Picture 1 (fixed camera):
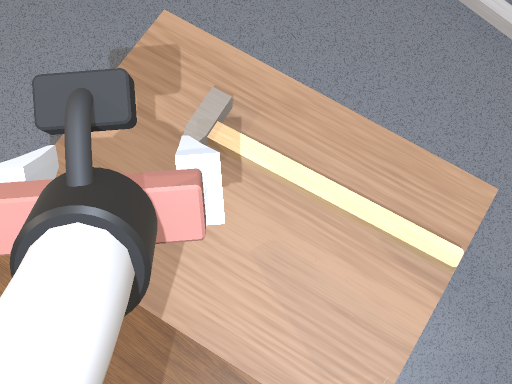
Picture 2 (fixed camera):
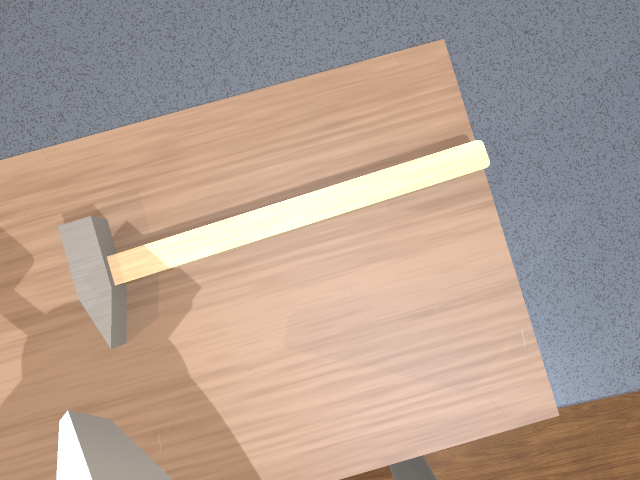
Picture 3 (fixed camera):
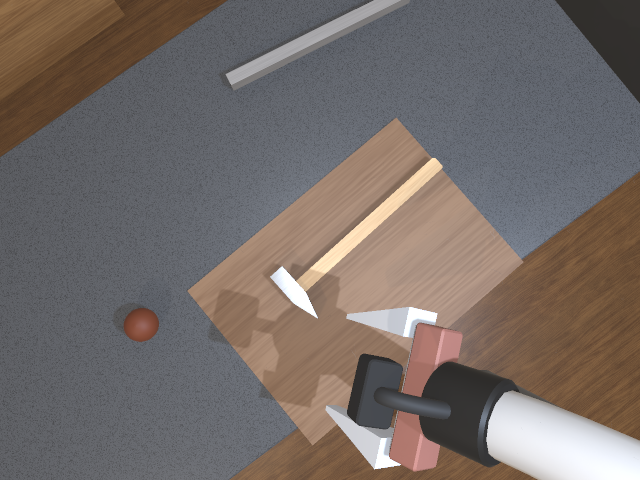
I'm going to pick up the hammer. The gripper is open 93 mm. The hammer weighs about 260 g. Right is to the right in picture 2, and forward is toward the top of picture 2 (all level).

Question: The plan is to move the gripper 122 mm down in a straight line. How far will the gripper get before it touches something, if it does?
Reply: About 113 mm
